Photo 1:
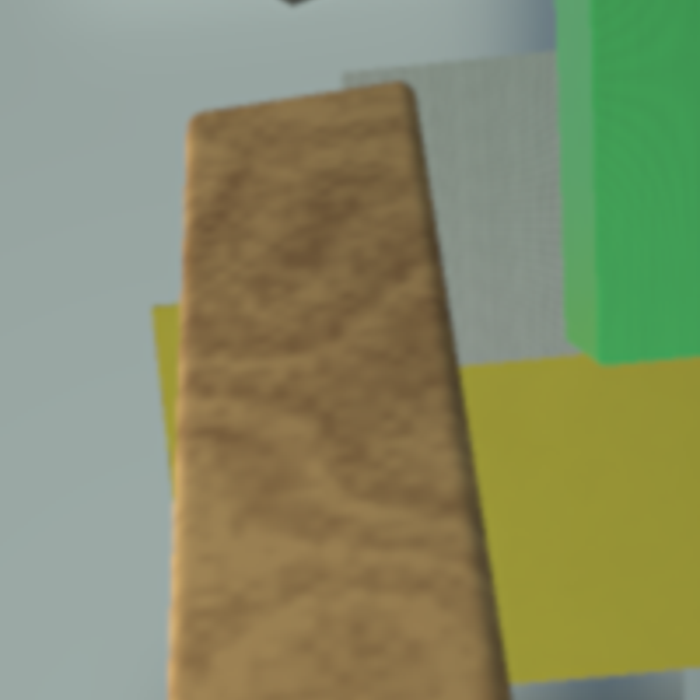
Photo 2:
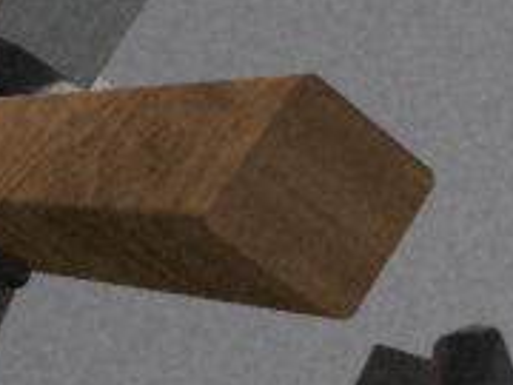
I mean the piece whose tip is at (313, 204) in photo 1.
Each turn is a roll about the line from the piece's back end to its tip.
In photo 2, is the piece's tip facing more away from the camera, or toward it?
Toward
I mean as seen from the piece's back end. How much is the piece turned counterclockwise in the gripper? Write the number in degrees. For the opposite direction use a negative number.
4
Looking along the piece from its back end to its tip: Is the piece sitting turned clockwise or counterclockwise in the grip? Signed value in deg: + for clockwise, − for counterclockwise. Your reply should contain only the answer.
-4
